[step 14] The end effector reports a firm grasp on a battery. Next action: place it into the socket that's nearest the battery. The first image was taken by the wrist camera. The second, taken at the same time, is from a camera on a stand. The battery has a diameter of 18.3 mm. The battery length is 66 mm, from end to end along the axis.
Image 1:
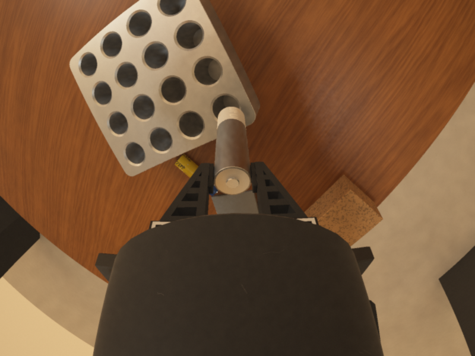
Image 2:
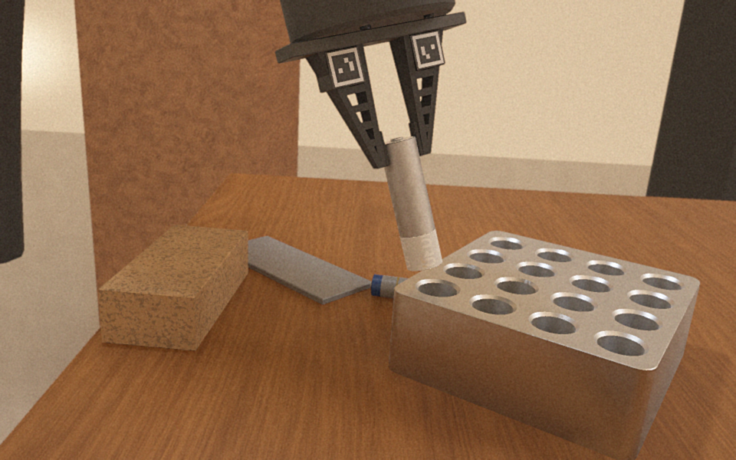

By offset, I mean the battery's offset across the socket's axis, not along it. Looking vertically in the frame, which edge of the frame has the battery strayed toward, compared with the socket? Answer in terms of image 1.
The bottom edge
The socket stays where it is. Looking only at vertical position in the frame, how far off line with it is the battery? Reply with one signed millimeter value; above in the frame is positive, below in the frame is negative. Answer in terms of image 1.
-4 mm
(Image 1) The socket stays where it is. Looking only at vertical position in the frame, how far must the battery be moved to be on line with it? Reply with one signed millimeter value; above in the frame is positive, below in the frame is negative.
+4 mm
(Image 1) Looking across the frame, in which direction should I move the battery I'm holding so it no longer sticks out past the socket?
To the left.
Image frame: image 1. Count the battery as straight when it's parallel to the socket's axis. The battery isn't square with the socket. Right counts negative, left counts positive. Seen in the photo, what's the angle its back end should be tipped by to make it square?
10°
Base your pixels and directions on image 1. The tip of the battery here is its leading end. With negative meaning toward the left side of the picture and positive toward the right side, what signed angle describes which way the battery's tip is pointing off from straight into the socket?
-10°
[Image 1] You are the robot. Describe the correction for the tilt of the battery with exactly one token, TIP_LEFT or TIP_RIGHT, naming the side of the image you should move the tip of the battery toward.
TIP_RIGHT
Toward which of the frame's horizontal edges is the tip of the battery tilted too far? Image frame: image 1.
Toward the top edge
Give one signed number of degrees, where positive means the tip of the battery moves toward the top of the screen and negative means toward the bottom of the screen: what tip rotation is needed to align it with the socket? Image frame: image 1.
-14
